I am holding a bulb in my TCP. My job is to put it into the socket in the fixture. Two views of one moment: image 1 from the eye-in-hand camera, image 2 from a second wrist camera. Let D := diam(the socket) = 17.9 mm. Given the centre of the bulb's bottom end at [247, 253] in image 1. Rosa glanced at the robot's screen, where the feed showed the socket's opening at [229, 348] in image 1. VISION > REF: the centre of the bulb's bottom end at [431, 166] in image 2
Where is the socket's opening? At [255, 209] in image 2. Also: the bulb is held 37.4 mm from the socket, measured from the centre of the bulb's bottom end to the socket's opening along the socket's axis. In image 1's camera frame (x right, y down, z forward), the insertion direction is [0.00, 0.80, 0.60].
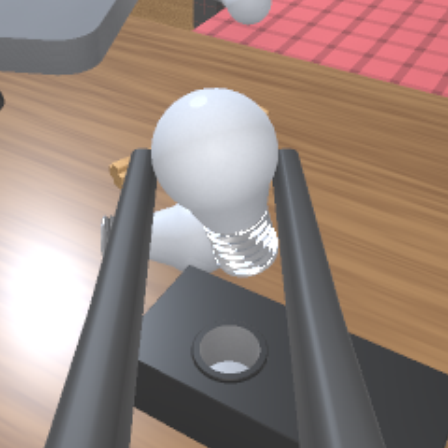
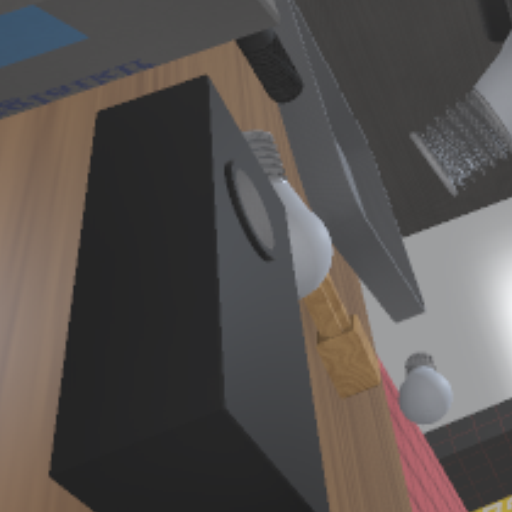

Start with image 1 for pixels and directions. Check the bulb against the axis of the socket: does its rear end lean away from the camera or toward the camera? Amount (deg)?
Toward, 5 degrees
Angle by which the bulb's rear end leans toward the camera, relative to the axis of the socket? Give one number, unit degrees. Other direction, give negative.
5
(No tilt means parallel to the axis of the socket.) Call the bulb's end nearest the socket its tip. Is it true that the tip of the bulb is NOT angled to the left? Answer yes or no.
yes
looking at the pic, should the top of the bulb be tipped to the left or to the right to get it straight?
right
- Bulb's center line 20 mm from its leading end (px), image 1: [230, 199]
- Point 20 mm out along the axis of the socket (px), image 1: [230, 301]
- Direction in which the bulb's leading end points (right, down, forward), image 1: [0.24, 0.73, 0.64]
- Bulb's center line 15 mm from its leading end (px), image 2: [488, 125]
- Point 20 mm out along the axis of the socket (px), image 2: [347, 176]
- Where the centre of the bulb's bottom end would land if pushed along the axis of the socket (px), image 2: [261, 228]
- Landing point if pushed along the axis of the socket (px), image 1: [244, 347]
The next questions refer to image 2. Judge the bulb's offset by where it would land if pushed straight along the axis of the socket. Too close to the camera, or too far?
Too close.
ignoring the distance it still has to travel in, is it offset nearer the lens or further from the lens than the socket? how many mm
nearer the lens, 1.3 mm
